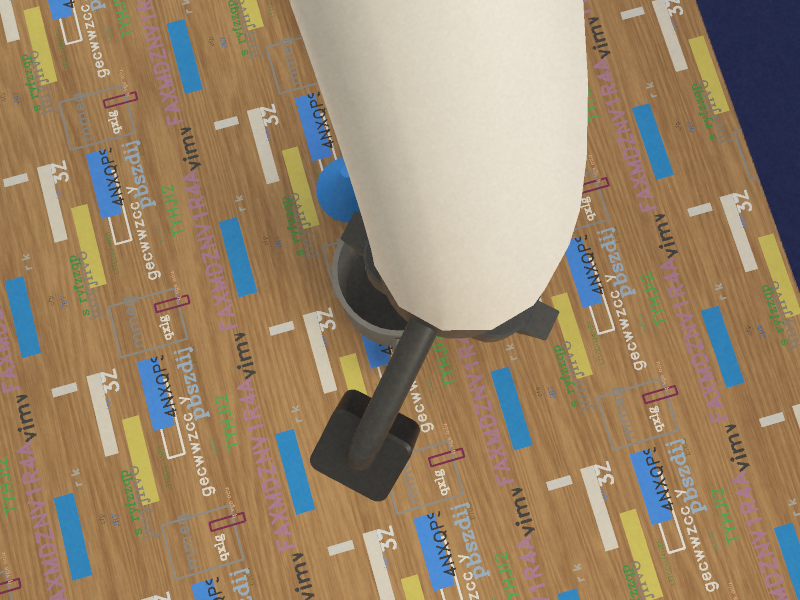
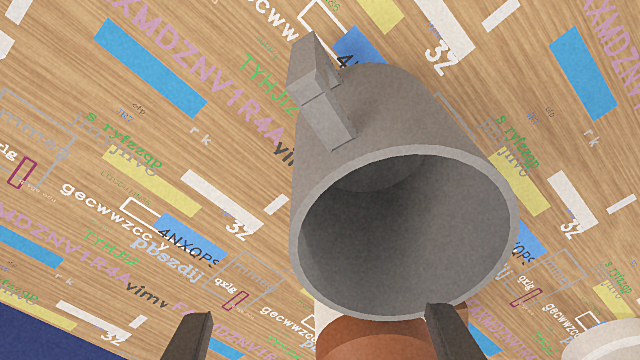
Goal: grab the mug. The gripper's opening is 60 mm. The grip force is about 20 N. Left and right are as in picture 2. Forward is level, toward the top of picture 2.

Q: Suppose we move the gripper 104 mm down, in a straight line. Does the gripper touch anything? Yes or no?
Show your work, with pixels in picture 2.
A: Path of the gripper's tip: [319, 313] to [313, 146]
Height above the table: 136 mm to 31 mm
Nothing is in the way.
Answer: No
